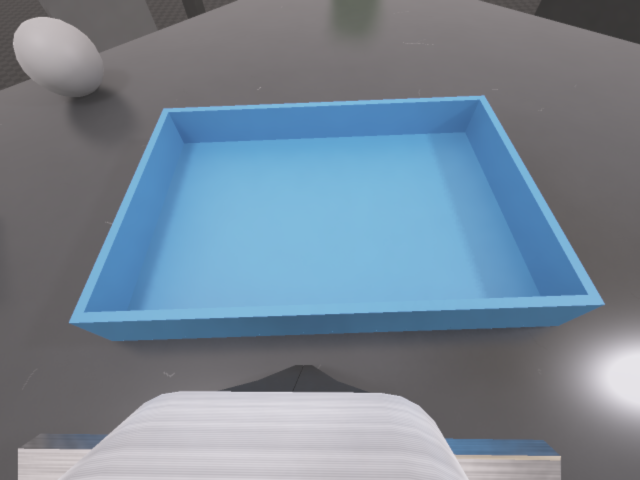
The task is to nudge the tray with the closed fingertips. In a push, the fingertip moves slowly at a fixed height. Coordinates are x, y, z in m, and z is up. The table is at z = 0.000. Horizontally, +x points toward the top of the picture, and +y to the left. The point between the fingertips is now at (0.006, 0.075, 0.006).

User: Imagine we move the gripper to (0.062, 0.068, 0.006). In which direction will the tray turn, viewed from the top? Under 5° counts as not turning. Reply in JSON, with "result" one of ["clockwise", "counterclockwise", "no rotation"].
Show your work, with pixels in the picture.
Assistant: The push goes from (304, 374) to (322, 252).
In the picture, it goes mostly up.
The center of mass is at (327, 206).
The push's line passes through the center of mass.
Pushing up, through the center of mass, slides it with almost no turn.
Answer: {"result": "no rotation"}
